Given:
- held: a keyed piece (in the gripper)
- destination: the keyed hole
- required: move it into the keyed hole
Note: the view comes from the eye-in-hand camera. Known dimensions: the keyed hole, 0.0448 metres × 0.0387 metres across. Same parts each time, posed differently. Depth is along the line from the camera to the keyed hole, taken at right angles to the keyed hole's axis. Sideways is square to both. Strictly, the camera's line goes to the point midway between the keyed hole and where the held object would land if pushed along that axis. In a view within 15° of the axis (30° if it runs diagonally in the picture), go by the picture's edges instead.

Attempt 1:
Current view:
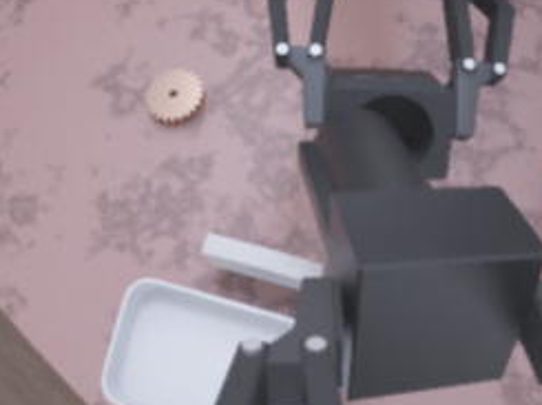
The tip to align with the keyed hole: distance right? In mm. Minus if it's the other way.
18.0

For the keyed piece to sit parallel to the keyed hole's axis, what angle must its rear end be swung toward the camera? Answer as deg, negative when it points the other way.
11

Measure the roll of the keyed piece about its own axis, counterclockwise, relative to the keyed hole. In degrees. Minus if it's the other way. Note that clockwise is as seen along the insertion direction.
0

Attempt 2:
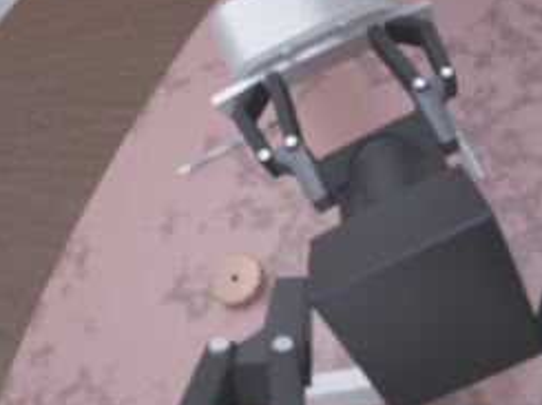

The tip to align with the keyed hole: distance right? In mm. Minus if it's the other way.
0.0

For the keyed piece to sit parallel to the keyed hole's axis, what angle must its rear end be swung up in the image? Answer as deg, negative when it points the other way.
21

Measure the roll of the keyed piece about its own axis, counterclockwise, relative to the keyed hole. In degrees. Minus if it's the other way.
2

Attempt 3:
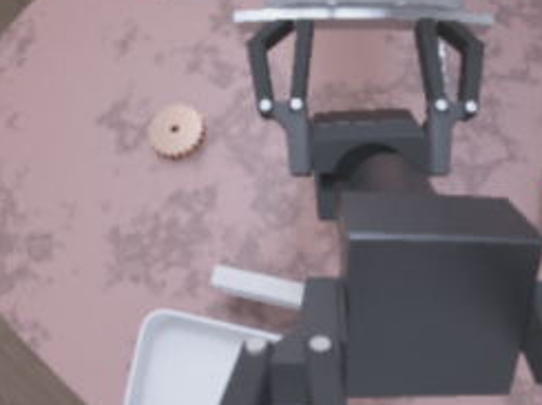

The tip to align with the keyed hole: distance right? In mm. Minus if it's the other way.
-5.7

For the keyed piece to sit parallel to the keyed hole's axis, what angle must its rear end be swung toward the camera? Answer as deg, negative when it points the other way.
-5

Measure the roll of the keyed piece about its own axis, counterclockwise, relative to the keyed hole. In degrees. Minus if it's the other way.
-4

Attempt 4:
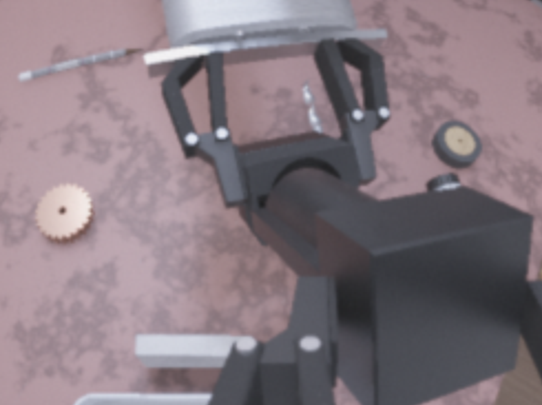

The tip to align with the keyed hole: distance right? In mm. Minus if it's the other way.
8.9

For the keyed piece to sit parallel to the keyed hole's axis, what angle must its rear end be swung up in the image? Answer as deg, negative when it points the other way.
0

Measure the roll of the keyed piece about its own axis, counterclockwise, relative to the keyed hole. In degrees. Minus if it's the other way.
-2

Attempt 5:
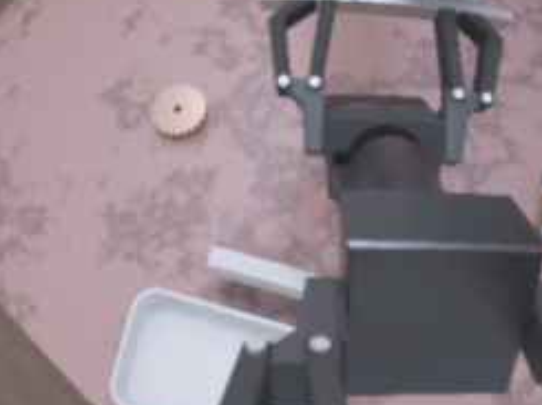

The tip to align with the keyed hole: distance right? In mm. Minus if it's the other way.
0.0

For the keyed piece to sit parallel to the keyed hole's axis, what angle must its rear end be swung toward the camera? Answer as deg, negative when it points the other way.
0

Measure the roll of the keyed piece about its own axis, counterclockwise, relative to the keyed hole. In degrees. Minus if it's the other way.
0

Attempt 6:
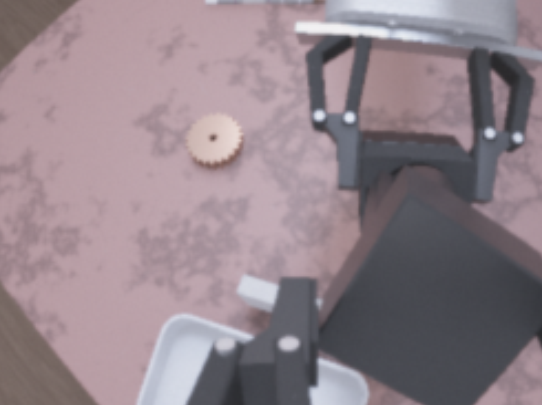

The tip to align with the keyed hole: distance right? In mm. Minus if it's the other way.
-0.9

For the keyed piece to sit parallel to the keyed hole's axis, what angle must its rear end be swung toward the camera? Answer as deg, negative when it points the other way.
-6

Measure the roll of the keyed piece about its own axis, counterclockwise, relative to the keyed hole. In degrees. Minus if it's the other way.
-28

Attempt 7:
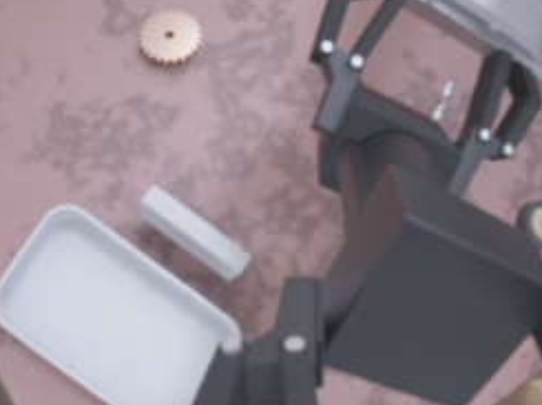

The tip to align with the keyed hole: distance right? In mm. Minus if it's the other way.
0.0

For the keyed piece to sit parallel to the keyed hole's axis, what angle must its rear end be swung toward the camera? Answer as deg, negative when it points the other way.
1

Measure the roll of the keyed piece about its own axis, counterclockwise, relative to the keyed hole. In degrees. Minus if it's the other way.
0

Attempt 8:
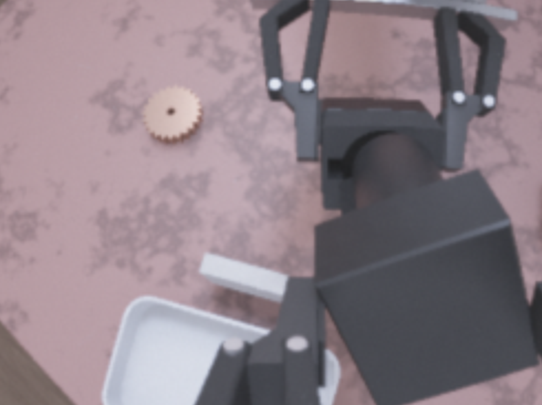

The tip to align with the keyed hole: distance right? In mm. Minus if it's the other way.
-4.6

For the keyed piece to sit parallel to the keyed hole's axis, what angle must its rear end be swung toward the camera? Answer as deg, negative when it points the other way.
0

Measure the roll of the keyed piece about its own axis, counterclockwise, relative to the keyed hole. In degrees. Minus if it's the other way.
23
